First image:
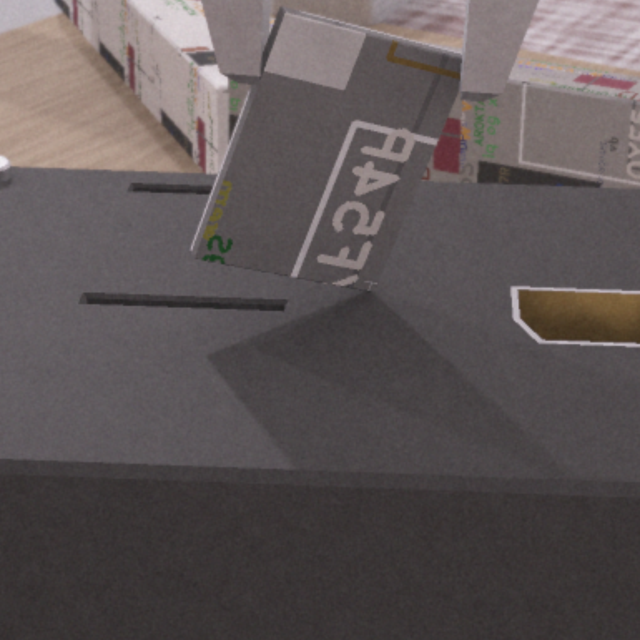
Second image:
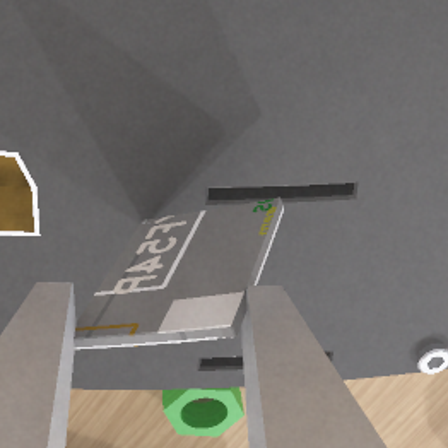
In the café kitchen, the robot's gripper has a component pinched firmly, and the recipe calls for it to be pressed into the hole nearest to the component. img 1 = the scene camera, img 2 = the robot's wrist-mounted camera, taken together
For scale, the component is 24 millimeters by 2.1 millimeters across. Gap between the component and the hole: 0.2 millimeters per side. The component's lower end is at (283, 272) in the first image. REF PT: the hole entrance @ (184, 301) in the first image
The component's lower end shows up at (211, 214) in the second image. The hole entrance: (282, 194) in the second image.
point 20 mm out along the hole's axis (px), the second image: (303, 266)
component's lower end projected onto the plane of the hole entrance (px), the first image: (283, 301)

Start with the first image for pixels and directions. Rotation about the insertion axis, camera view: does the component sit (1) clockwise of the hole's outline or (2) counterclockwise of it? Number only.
2
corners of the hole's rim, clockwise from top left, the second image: (208, 189), (355, 184), (353, 196), (208, 202)

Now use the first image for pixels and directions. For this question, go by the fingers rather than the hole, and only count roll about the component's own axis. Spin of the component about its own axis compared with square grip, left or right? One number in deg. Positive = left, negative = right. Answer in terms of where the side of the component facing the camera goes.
-21.5
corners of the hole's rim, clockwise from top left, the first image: (86, 294), (285, 301), (283, 309), (83, 302)
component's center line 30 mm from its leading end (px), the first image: (371, 49)
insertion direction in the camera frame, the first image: [-0.03, 0.90, 0.44]
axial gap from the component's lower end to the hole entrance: 0.004 m

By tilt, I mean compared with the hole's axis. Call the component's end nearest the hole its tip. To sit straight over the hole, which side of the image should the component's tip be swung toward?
Right

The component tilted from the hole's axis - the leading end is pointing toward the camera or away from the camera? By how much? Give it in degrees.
away, 3.1 deg
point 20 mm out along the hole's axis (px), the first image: (181, 145)
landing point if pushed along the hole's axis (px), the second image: (209, 201)

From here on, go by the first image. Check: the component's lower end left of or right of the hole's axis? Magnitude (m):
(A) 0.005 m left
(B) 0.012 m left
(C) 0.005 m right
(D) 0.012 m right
D

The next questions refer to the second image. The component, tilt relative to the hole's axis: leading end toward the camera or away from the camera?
away

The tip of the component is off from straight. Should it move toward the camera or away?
toward
